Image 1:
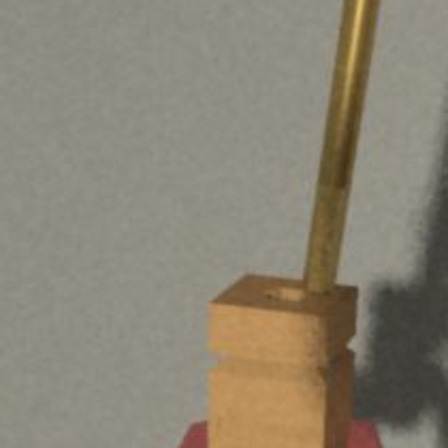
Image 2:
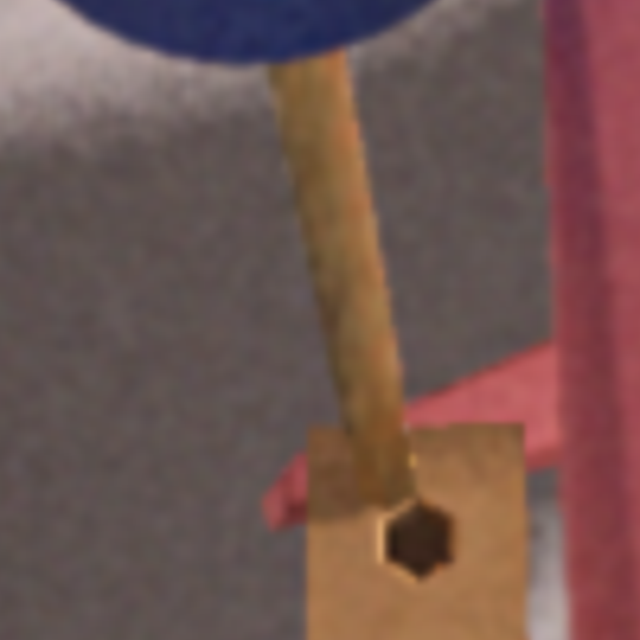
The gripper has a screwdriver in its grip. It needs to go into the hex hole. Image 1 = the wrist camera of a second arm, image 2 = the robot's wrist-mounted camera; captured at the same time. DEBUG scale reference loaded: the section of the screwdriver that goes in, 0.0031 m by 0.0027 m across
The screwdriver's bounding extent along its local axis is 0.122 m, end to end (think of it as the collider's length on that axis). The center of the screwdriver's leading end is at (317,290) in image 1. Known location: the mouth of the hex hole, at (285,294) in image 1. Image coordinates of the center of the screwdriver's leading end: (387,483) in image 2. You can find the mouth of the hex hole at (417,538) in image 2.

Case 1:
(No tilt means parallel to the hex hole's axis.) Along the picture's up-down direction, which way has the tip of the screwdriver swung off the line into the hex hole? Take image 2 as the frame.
Downward
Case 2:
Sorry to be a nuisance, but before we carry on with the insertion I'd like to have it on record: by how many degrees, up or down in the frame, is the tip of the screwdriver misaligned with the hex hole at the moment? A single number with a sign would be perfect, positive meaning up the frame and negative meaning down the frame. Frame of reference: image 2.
-6°
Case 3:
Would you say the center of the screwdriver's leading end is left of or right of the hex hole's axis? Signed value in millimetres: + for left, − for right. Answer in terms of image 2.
1
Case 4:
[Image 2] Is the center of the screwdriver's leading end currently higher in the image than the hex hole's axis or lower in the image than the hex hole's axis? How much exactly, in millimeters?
3 mm higher
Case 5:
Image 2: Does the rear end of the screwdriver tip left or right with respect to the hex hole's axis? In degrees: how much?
2° left
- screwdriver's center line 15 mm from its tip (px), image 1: (342,128)
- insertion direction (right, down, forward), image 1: [-0.05, 0.91, 0.40]
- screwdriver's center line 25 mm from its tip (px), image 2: (350,294)
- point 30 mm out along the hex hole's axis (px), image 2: (399,384)
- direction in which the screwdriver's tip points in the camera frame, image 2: [0.05, 0.50, 0.86]
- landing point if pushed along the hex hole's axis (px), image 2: (387,485)
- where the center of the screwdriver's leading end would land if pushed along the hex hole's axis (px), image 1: (317,293)
